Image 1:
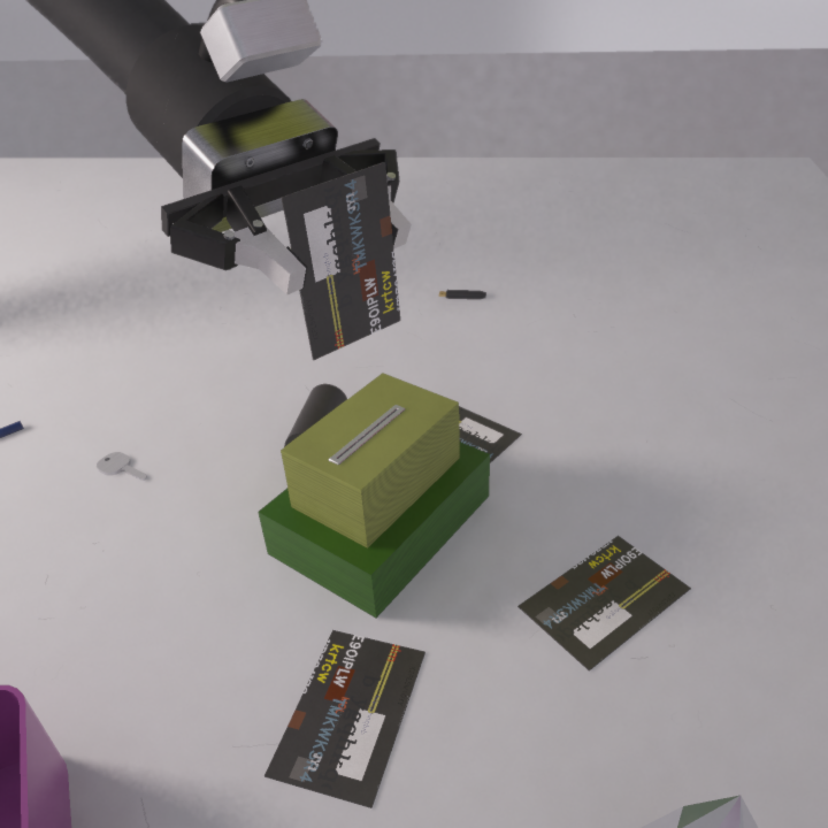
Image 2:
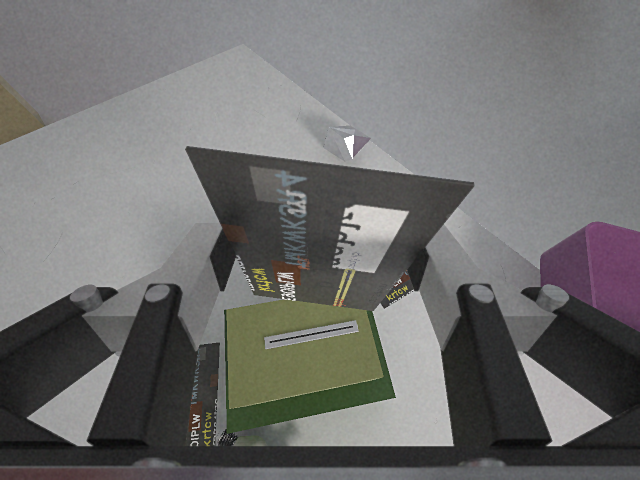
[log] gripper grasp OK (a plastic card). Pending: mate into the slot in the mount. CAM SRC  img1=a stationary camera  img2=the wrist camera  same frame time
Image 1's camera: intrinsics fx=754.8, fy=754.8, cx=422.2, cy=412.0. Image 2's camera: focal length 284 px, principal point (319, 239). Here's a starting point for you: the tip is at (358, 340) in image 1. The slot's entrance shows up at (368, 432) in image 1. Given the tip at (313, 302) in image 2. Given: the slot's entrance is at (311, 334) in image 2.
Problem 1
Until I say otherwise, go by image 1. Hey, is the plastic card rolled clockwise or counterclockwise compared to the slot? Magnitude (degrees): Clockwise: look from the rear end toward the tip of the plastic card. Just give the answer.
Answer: 17.2° clockwise
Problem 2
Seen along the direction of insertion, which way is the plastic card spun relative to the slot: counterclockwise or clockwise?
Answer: It's spun clockwise.
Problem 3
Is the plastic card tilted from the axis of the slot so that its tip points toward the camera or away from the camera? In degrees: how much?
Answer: 2.3° away
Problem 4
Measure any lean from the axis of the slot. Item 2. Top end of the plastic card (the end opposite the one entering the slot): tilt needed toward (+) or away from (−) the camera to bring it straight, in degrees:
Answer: -2.3°
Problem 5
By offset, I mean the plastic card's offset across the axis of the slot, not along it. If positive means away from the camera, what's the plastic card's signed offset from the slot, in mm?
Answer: -3.3 mm
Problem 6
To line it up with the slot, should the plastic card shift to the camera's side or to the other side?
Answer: the other side
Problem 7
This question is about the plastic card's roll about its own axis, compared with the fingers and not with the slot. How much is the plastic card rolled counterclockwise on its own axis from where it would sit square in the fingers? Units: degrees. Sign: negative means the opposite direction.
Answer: -6.9
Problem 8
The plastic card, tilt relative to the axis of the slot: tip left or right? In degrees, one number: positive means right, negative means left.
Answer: 2.0
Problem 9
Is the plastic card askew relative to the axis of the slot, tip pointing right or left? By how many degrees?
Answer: 2.0° right
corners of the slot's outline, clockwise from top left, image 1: (337, 456), (395, 409), (397, 409), (339, 457)
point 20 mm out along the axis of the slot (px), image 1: (365, 404)
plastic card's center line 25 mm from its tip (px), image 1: (352, 298)
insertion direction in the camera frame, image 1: [0.04, 0.80, 0.60]
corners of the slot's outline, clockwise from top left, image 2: (271, 340), (350, 325), (351, 327), (271, 342)
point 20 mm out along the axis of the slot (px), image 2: (310, 327)
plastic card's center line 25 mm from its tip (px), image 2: (315, 282)
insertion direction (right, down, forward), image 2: [0.00, 0.48, 0.88]
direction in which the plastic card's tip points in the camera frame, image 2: [-0.05, 0.49, 0.87]
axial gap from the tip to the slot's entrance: 63.6 mm
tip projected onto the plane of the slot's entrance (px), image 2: (315, 330)
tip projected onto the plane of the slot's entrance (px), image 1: (367, 436)
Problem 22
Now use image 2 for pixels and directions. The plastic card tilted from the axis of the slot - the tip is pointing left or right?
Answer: left
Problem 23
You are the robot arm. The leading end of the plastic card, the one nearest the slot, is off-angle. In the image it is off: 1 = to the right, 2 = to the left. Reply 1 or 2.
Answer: 2
